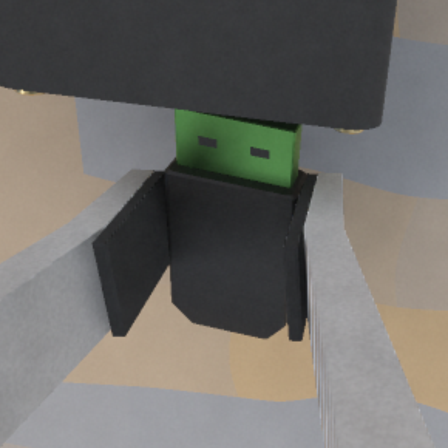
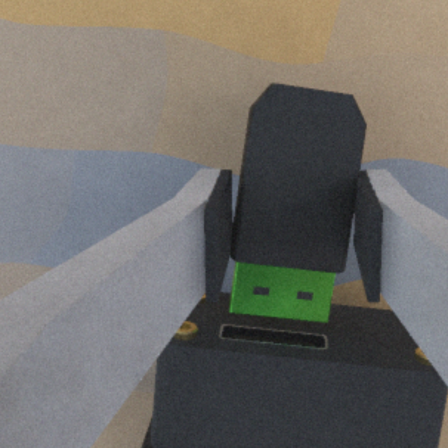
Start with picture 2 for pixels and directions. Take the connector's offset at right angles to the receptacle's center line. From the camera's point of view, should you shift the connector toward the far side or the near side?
The near side
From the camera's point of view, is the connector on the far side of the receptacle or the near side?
The far side
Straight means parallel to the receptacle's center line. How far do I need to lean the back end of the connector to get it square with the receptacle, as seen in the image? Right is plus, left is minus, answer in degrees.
-1.6°
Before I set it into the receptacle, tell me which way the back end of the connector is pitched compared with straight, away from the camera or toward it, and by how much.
Away from the camera by 8.9°
